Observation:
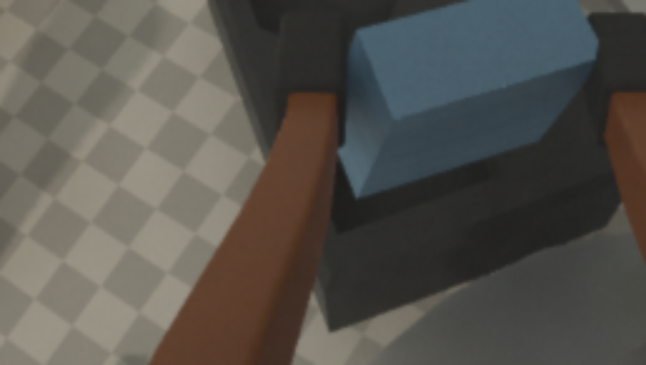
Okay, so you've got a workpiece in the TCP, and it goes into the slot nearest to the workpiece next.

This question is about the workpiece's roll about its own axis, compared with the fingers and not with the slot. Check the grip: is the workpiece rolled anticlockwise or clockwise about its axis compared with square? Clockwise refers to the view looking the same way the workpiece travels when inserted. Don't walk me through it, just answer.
anticlockwise
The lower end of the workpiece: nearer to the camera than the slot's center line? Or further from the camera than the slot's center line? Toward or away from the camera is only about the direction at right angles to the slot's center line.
nearer
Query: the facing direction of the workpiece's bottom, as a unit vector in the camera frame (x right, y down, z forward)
[-0.18, 0.45, 0.87]
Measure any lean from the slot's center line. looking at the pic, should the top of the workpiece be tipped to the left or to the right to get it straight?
left
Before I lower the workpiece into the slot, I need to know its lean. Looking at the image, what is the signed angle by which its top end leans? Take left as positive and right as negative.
-9°
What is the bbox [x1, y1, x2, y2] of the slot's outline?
[310, 108, 503, 234]
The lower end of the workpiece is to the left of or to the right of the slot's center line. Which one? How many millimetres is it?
right, 3 mm
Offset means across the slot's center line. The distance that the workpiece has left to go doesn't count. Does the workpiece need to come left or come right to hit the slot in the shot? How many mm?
Left, 3 mm
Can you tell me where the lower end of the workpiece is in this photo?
(434, 131)
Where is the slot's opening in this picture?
(406, 169)
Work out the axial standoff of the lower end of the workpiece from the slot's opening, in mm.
29 mm
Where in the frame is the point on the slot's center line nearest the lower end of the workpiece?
(414, 91)
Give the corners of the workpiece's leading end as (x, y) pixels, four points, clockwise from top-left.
(326, 121), (505, 69), (538, 140), (356, 198)
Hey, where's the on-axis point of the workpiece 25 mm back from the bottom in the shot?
(482, 48)
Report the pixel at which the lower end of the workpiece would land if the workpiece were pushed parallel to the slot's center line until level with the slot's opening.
(423, 204)
